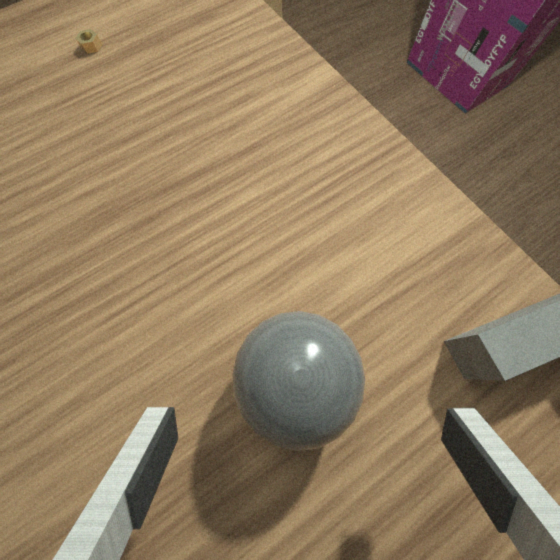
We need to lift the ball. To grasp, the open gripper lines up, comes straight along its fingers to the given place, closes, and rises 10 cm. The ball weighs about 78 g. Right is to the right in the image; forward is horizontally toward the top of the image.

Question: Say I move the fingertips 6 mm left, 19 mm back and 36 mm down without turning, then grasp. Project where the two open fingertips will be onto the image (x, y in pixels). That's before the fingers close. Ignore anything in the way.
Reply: (186, 453) and (398, 455)

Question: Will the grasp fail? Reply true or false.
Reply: true

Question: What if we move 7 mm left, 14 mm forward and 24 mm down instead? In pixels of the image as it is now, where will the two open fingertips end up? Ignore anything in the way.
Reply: (182, 382) and (396, 382)

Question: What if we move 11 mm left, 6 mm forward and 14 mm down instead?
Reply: (164, 402) and (398, 403)
